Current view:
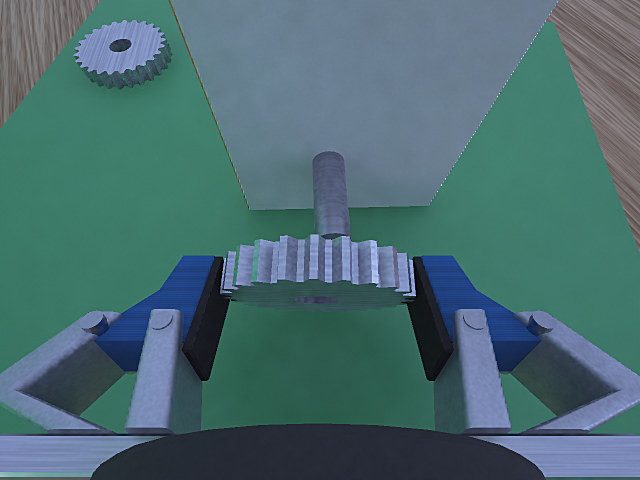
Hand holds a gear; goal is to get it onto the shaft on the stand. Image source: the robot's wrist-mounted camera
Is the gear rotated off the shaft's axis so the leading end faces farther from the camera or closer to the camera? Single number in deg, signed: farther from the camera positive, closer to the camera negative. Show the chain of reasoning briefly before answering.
If it were straight, the gear would be seen about 69° from end-on
It's seen about 75° from end-on
Its rear end leans 75 - 69 = 6° farther from the camera, so its leading end points closer to the camera
Answer: -6
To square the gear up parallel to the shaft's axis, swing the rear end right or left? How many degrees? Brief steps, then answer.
Leading end at (318,267)
10 mm back along its center line: (317,301)
If it were straight, that would be at (319,301)
The difference has a component of 2.0 px left
At about 3.52 px/mm, that's 2.0 / 3.52 = 0.6 mm
Its rear end leans asin(0.6 / 10) = 3° that way, so its leading end points right
Answer: 3° right
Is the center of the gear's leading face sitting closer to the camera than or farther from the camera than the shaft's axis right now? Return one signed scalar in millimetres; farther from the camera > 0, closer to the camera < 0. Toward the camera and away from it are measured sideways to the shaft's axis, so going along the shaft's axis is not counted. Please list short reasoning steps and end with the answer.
Leading end at (318,267), shaft at (333,241)
Gap along the axis ≈ 11.2 mm
Pushed straight on, it lands at (317,234)
Its miss has a component of 8.1 px closer to the camera
Scale that way ≈ 1.37 px/mm
Offset = 8.1 / 1.37 = 5.9 mm
Answer: -5.9
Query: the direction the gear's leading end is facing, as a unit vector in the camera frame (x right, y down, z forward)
[0.02, -0.94, 0.34]
